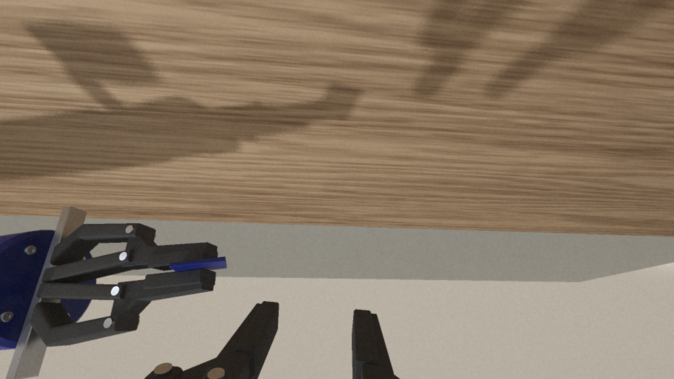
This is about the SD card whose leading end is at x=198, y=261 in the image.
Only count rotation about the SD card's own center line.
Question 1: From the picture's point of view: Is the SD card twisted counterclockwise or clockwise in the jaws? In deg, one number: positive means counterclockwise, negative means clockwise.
7

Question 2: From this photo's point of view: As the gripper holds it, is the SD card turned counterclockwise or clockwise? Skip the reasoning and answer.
Counterclockwise

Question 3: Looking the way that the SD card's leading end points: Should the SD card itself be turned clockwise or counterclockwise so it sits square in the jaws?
Counterclockwise
